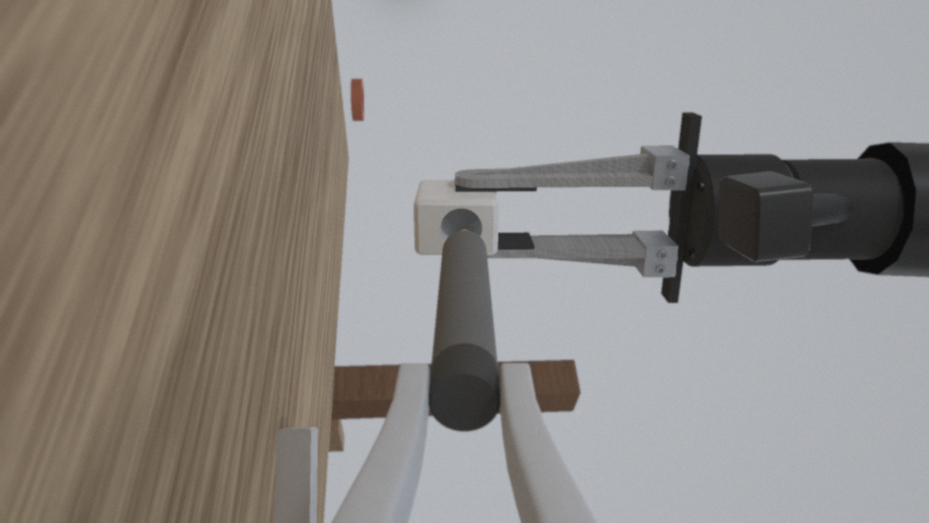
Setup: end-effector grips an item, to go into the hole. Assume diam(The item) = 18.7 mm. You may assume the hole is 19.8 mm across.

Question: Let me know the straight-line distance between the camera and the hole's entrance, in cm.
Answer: 31.0 cm
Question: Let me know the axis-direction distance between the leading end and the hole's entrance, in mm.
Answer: 5.3 mm
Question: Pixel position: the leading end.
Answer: (464, 230)
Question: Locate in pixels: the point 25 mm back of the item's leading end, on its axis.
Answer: (464, 247)
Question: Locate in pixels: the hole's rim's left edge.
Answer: (440, 228)
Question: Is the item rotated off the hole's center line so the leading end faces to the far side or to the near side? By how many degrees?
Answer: Far side, 1 degree
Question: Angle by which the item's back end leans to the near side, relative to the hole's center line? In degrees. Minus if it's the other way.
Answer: 1
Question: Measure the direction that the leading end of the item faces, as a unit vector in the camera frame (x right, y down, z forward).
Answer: [0.00, -0.34, 0.94]
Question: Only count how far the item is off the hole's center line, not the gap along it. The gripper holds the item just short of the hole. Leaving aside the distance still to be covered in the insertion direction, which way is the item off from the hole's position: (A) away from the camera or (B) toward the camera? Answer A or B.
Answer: B
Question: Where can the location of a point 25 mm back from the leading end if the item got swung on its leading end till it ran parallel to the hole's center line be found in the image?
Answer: (464, 248)
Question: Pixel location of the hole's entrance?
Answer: (461, 228)
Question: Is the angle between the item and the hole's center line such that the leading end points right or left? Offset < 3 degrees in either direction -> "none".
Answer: none
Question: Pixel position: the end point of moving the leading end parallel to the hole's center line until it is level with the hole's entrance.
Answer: (464, 226)
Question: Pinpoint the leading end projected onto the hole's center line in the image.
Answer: (461, 232)
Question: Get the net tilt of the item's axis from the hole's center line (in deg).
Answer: 1 degree
